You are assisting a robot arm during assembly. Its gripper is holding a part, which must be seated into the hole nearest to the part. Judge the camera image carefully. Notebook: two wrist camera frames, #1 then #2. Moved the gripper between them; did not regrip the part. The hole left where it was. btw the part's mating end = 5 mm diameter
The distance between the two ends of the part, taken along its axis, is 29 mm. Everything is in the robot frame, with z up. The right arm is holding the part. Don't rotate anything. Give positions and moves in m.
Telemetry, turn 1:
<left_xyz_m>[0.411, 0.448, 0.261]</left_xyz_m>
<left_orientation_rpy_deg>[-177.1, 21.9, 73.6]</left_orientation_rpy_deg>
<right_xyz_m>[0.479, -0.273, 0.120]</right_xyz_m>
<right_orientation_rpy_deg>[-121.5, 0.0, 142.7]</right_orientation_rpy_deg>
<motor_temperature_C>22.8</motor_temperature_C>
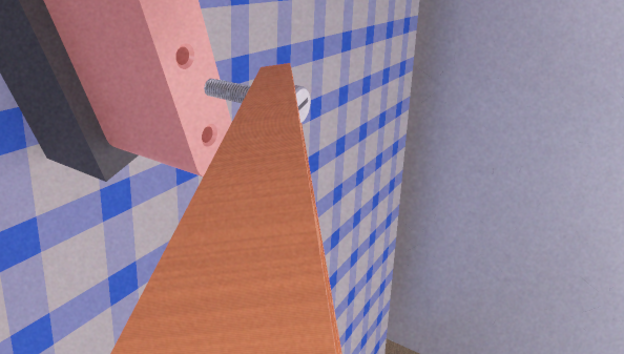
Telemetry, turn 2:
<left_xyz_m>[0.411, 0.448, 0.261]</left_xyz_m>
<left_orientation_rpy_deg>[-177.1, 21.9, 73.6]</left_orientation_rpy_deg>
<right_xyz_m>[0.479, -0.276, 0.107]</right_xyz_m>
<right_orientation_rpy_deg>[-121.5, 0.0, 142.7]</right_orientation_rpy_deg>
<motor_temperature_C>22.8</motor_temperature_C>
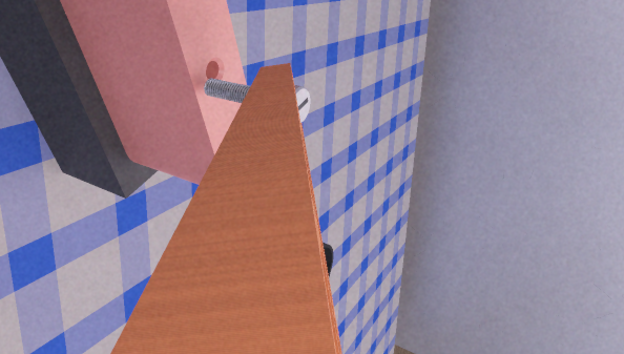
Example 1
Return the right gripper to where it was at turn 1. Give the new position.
[0.479, -0.273, 0.120]
